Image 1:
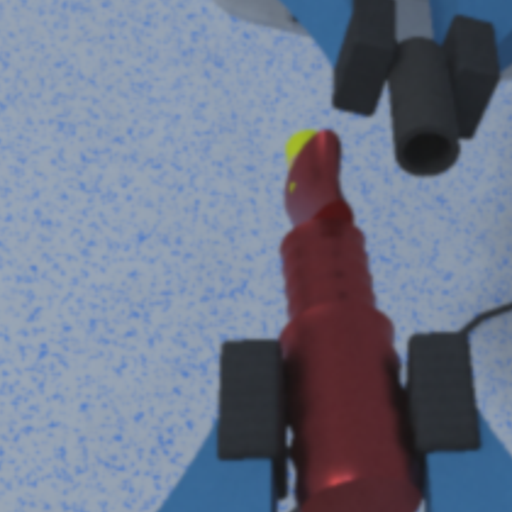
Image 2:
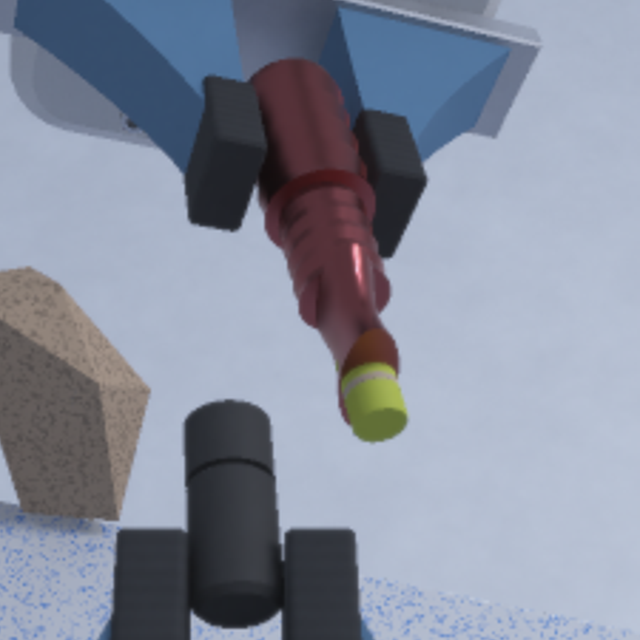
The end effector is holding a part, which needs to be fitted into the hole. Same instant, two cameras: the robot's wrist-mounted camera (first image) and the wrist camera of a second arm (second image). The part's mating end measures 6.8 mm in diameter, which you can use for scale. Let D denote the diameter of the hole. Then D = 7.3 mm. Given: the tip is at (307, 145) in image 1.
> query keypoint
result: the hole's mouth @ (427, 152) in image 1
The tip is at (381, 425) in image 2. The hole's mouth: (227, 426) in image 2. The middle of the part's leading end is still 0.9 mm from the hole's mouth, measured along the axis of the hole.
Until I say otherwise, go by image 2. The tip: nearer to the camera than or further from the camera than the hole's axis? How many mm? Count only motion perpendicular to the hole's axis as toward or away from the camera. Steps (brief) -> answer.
Image 2: tip at (381, 425), hole at (227, 426)
Image 1: tip at (307, 145), hole at (427, 152)
Let g be the gap along the axis, d the offset away from image 2's camera, and s the offset to the right in image 2
s ≈ 17.8 mm
In image 2 it looks -1.0 mm out along the axis: 0.81 g - 0.58 d + 0.05 s = -1.0
In image 1 it looks -3.4 mm out along the axis: 0.64 g + 0.66 d - 0.39 s = -3.4
Solving: g = 0.9 mm, d = 4.5 mm
Answer: 4.5 mm further

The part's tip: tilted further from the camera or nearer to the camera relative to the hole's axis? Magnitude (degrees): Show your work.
Tip at (381, 425)
50 mm back along its center line: (300, 147)
If it were straight, that would be at (339, 134)
The difference has a component of 6.8 px further from the camera
At about 5.58 px/mm, that's 6.8 / 5.58 = 1.2 mm
Its back end leans asin(1.2 / 50) = 1° that way, so its tip points nearer to the camera
Answer: 1 deg nearer

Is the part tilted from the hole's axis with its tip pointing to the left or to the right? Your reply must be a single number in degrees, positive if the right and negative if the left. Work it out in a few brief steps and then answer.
Tip at (381, 425)
50 mm back along its center line: (300, 147)
If it were straight, that would be at (339, 134)
The difference has a component of 40.0 px to the left
At about 7.21 px/mm, that's 40.0 / 7.21 = 5.5 mm
Its back end leans asin(5.5 / 50) = 6° that way, so its tip points to the right
Answer: 6
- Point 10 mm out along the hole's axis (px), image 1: (433, 196)
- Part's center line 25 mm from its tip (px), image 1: (326, 272)
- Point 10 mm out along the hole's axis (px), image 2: (222, 358)
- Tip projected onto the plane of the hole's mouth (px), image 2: (382, 432)
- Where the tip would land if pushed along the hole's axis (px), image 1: (307, 141)

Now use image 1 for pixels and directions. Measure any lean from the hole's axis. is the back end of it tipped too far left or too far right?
right

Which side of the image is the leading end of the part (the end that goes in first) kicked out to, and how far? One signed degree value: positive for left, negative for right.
5°
